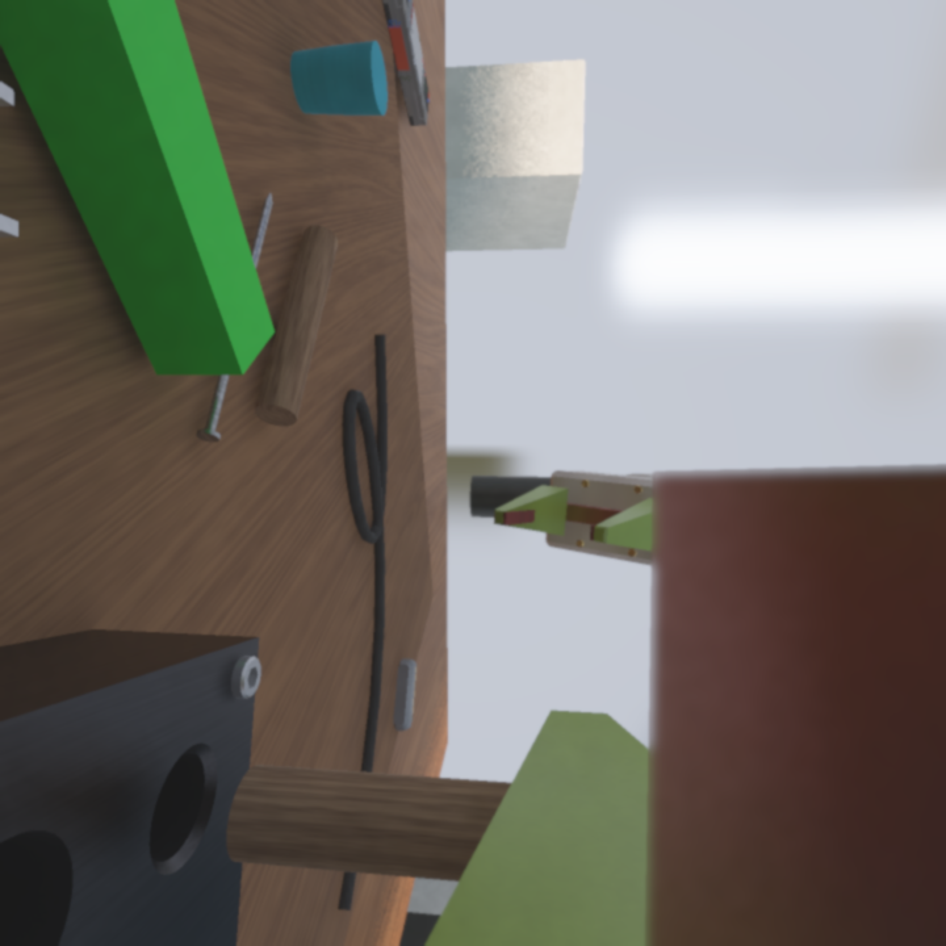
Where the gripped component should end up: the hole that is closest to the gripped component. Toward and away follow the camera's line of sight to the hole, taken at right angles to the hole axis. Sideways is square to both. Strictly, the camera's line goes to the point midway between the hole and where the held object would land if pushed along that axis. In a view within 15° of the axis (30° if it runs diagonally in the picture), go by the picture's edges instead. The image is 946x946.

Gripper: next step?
It's lined up and straight, so slide it straight in.
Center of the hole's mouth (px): (186, 805)
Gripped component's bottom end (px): (248, 811)
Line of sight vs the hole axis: 62°
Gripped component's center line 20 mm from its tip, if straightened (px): (391, 822)
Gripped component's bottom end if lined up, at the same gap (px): (248, 810)
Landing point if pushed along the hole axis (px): (186, 806)
